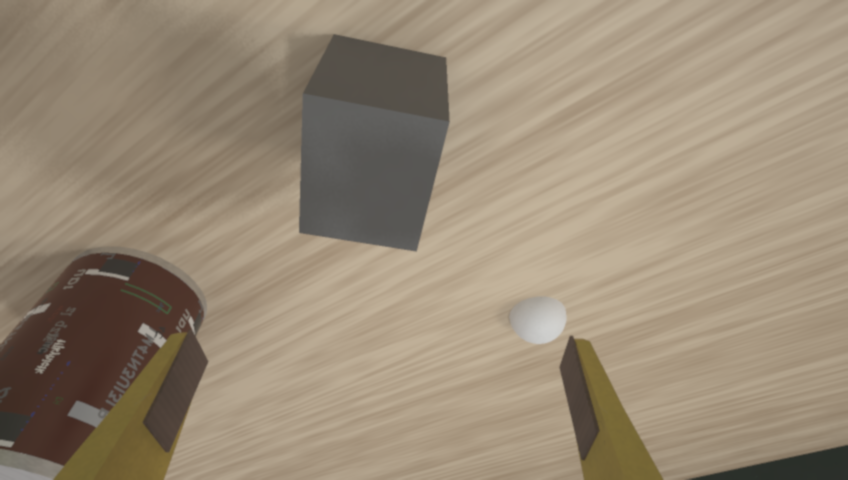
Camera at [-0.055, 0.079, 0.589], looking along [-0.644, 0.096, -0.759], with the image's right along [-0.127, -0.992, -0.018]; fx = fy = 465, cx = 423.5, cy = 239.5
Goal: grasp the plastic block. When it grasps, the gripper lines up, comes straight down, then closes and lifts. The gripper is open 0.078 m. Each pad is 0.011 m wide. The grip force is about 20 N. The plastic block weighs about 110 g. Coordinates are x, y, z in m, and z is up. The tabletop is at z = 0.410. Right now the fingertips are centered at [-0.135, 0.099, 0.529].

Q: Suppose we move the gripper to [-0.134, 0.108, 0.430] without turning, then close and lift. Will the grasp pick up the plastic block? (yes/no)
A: yes

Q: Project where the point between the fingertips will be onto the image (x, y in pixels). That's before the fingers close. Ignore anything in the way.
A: [380, 130]

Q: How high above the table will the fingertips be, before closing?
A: 0.020 m
